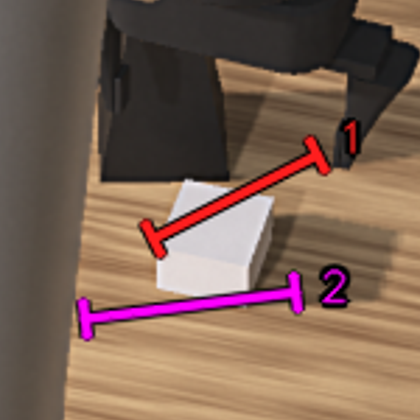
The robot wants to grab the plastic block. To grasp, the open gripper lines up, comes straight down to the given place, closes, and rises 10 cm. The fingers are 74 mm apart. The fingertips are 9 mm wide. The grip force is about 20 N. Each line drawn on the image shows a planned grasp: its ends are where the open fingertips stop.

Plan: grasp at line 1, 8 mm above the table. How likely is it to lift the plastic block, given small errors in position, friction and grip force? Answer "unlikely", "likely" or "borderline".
unlikely
